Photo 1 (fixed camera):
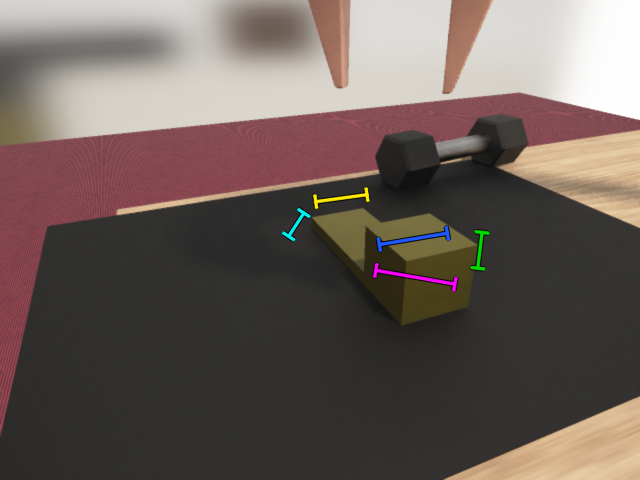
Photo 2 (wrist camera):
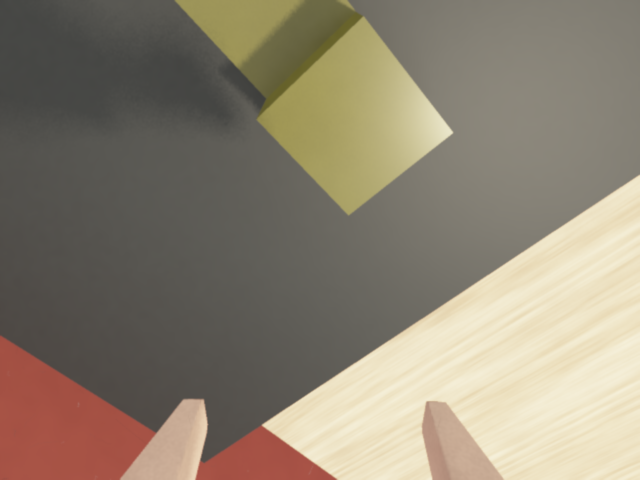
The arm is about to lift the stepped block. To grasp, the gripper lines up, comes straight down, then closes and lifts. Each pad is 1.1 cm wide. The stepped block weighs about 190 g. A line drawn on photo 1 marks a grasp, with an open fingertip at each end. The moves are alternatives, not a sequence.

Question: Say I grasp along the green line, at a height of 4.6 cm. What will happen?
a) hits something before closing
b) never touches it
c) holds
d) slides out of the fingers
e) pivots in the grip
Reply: d

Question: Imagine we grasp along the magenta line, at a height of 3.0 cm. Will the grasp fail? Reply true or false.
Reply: true
